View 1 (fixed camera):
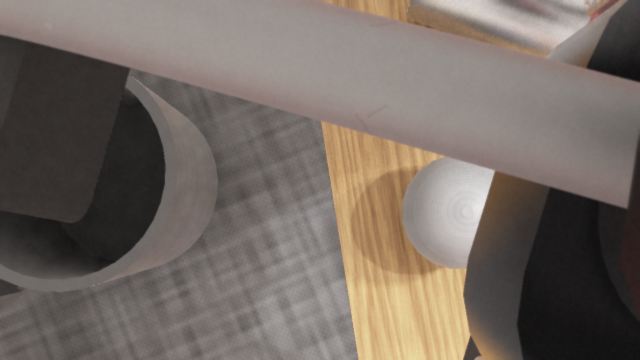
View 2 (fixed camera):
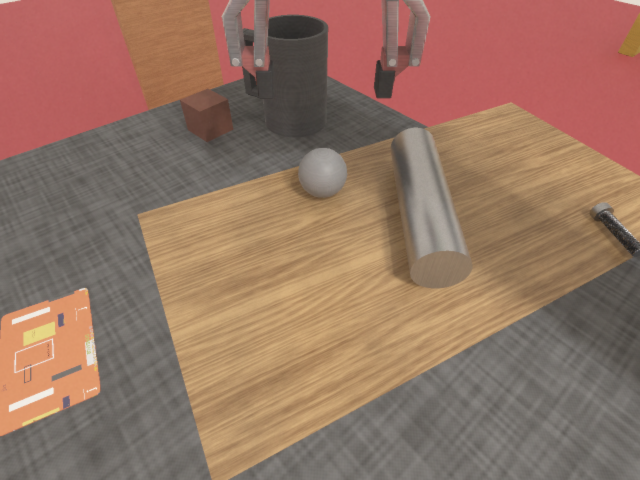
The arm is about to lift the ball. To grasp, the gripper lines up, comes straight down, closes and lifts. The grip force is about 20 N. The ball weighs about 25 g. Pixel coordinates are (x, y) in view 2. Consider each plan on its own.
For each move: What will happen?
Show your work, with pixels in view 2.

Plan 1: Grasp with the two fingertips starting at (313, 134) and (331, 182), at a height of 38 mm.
Way in: clear.
The fingers overlap it by 5 mm from their tips.
They meet a corner or a slope.
That's too steep for friction to hold.
Answer: It slips out of the fingers as they lift.

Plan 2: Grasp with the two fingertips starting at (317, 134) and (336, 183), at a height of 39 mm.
Way in: clear.
The fingers overlap it by 4 mm from their tips.
They meet a corner or a slope.
That's too steep for friction to hold.
Answer: It slips out of the fingers as they lift.

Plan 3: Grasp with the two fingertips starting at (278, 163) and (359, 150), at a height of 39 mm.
Way in: clear.
The fingers overlap it by 4 mm from their tips.
They meet a corner or a slope.
That's too steep for friction to hold.
Answer: It slips out of the fingers as they lift.
